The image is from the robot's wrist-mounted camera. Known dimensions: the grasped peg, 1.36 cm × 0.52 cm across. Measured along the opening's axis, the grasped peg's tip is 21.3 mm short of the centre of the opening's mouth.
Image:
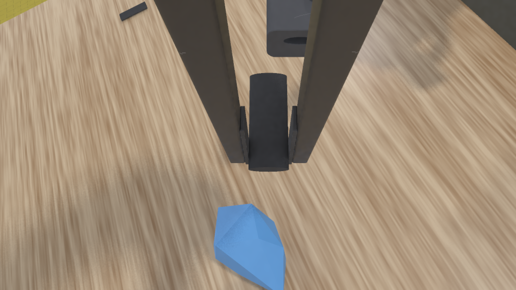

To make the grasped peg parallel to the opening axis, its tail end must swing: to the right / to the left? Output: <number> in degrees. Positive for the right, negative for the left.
-0.1
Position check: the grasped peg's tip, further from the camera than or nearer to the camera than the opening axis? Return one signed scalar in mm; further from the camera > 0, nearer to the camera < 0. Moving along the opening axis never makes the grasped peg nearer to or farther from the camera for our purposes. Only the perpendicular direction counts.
-9
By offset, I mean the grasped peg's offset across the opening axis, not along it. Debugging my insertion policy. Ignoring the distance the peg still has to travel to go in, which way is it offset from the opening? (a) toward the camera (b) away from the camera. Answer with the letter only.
a
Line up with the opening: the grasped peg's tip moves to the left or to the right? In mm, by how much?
13 mm right
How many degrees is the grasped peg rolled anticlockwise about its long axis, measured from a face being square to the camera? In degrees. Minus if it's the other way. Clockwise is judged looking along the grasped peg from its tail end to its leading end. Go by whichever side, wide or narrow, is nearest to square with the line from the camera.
-0.1
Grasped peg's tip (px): (268, 76)
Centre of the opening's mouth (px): (300, 41)
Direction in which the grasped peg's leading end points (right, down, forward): [0.00, -0.94, 0.35]
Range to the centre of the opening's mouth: 16.4 cm
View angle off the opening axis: 54.5°
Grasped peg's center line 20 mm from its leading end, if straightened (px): (268, 126)
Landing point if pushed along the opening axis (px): (268, 28)
